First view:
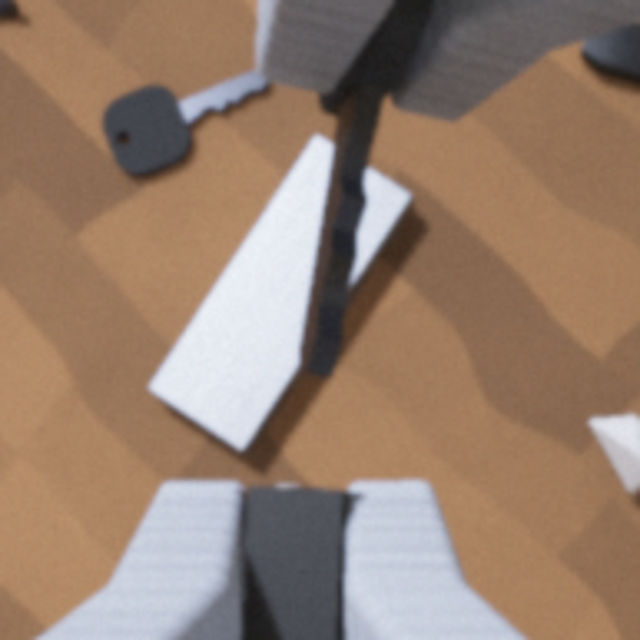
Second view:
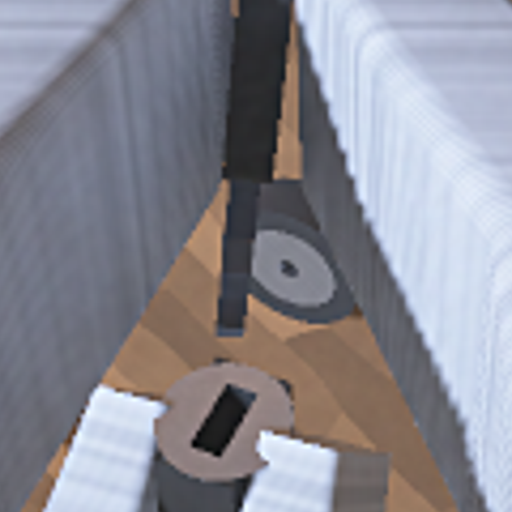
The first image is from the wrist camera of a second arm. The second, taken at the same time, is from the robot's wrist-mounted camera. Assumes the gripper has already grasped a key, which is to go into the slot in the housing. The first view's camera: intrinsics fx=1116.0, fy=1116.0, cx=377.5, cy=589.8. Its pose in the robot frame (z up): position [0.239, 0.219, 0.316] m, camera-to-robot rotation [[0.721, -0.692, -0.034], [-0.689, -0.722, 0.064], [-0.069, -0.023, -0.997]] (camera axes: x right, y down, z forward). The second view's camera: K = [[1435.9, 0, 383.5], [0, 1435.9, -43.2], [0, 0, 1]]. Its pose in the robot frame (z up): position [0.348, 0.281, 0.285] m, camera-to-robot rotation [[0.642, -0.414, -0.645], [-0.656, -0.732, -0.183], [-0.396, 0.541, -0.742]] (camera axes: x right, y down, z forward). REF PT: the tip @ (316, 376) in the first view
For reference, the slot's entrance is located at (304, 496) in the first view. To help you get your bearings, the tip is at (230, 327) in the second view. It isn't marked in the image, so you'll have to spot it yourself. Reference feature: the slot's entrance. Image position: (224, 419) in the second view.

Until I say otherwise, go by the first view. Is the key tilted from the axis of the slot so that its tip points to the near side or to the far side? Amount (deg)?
Far side, 1 deg
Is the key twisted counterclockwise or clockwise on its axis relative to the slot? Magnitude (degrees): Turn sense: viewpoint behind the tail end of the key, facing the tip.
Counterclockwise, 23 deg
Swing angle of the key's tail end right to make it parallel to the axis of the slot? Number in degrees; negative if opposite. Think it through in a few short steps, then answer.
Tip at (316, 376)
30 mm back along its center line: (369, 58)
If it were straight, that would be at (331, 55)
The difference has a component of 38.8 px right
At about 10.83 px/mm, that's 38.8 / 10.83 = 3.6 mm
Its tail end leans asin(3.6 / 30) = 7° that way, so its tip points left
So: -7
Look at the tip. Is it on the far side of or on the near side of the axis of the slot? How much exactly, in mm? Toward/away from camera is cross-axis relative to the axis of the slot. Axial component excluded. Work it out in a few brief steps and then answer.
The first view: tip at (316, 376), slot at (304, 496)
The second view: tip at (230, 327), slot at (224, 419)
Let g be the gap along the axis, d the offset away from the first view's camera, and s the offset to the right in the first view
s ≈ 0.6 mm
In the first view it looks 11.0 mm out along the axis: 0.99 g - 0.12 d = 11.0
In the second view it looks 7.6 mm out along the axis: 0.6 g + 0.73 d - 0.33 s = 7.6
Solving: g = 11.3 mm, d = 1.4 mm
So: Far side, 1.4 mm
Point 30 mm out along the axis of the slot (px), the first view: (319, 167)
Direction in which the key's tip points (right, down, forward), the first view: [-0.16, 0.99, -0.03]
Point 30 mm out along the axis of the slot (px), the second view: (206, 181)
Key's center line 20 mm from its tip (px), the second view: (246, 169)
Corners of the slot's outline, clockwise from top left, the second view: (227, 383), (258, 394), (220, 458), (188, 446)
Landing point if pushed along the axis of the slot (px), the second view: (235, 408)
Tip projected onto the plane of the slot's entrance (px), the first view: (310, 498)
